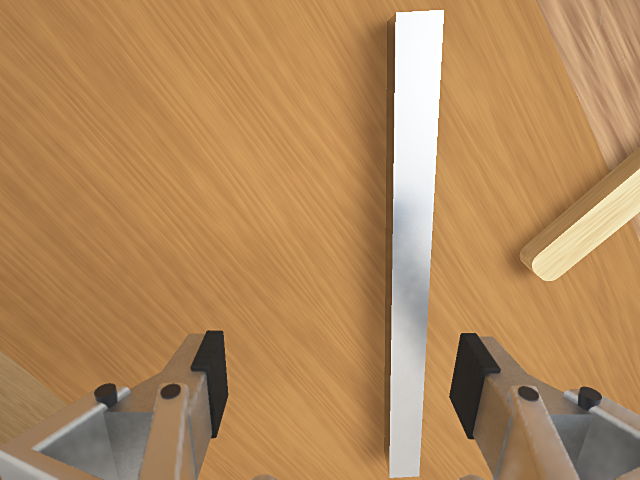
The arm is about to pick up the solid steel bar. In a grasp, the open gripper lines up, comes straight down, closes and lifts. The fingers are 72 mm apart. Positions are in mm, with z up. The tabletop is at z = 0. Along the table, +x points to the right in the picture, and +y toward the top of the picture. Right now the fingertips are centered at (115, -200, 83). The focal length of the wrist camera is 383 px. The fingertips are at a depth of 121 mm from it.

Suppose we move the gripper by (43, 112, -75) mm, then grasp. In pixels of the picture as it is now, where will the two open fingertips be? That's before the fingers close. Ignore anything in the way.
(350, 3) and (531, 9)

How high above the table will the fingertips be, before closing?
8 mm

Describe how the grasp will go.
It swings in the fingers, since they grip too far from its center of mass.
